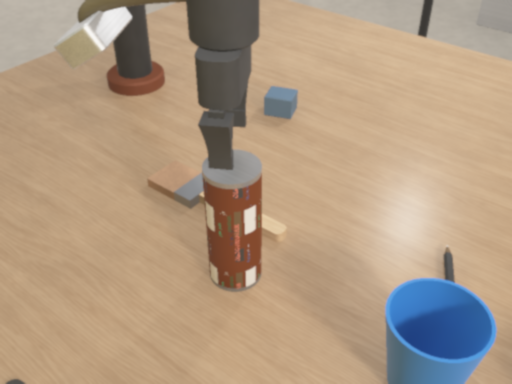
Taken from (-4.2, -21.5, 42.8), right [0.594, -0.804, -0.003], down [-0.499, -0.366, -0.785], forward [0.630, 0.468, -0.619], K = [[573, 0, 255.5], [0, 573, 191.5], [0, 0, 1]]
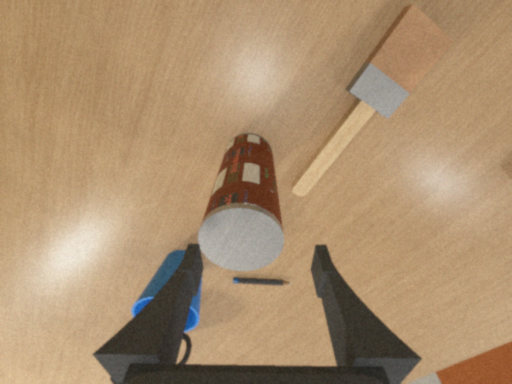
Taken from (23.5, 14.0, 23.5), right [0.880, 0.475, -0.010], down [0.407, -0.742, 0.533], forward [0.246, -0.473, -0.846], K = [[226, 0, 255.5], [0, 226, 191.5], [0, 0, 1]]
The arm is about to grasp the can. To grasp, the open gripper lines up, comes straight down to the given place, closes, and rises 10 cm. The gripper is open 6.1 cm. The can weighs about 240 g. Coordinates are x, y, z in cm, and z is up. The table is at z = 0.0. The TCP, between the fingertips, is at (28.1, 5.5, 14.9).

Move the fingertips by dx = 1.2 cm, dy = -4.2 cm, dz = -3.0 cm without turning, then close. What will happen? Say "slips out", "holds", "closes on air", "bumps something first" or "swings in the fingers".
closes on air

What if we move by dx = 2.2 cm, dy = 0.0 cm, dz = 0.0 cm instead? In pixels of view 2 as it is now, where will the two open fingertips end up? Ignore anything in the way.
(237, 268) and (343, 270)

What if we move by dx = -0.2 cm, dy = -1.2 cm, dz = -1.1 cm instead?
(194, 253) and (294, 254)

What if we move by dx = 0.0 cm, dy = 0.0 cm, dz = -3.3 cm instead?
(212, 218) and (302, 219)
